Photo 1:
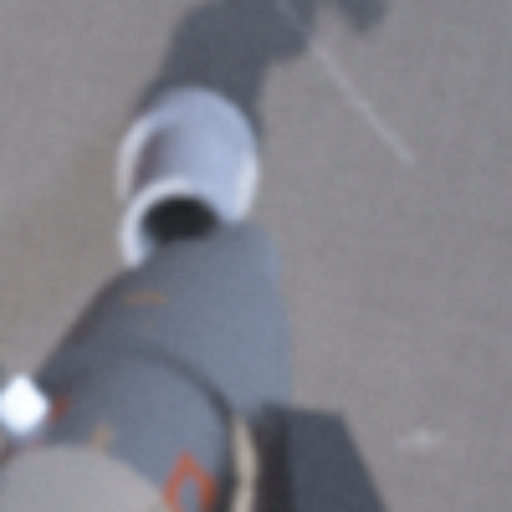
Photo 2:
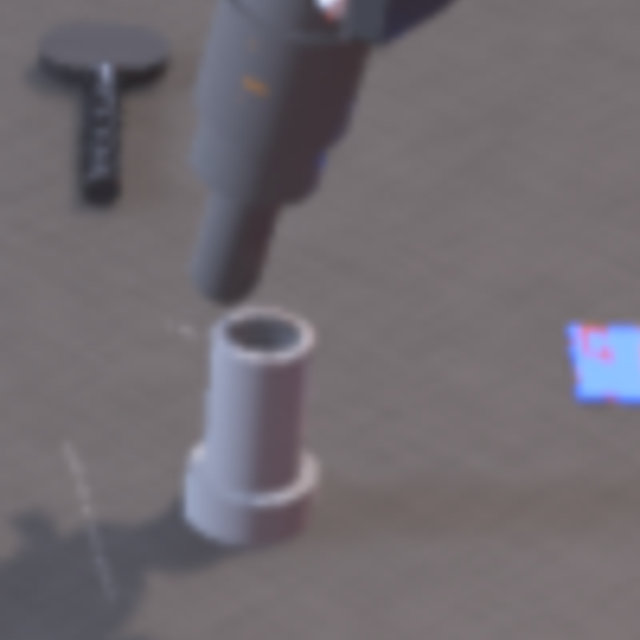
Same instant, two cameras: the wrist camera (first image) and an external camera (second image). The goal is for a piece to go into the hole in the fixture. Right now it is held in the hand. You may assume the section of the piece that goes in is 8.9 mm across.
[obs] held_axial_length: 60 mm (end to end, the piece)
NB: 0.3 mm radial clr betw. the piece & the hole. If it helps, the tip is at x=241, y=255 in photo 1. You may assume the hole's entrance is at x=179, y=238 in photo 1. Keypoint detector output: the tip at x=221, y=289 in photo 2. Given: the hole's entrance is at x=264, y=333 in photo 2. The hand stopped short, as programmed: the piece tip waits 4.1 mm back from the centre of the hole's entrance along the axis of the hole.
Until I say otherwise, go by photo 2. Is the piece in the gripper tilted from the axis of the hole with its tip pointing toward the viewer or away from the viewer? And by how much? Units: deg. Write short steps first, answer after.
If it were straight, the piece would be seen about 59° from end-on
It's seen about 53° from end-on
Its rear end leans 59 - 53 = 6° toward the viewer, so its tip points away from the viewer
Final answer: away, 6 degrees
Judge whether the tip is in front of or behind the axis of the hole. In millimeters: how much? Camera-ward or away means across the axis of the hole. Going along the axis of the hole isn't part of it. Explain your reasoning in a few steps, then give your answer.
Photo 2: tip at x=221, y=289, hole at x=264, y=333
Photo 1: tip at x=241, y=255, hole at x=179, y=238
Let g be the gap along the axis, d the offset away from photo 2's camera, and s the offset to the right in photo 2
s ≈ -5.8 mm
In photo 2 it looks 5.1 mm out along the axis: 0.85 g + 0.53 d = 5.1
In photo 1 it looks 1.0 mm out along the axis: 0.35 g + 0.79 d + 0.5 s = 1.0
Solving: g = 4.0 mm, d = 3.1 mm
Final answer: behind, 3.1 mm
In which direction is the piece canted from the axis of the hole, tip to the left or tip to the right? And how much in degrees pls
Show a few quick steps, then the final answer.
Tip at x=221, y=289
30 mm back along its center line: x=273, y=100
If it were straight, that would be at x=237, y=82
The difference has a component of 37.9 px to the right
At about 8.31 px/mm, that's 37.9 / 8.31 = 4.6 mm
Its rear end leans asin(4.6 / 30) = 9° that way, so its tip points to the left
Final answer: left, 9 degrees
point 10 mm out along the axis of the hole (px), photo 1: x=175, y=275
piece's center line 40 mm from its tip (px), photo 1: x=147, y=435
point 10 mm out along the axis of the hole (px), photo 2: x=270, y=265
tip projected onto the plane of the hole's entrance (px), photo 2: x=218, y=317
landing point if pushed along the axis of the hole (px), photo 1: x=241, y=240
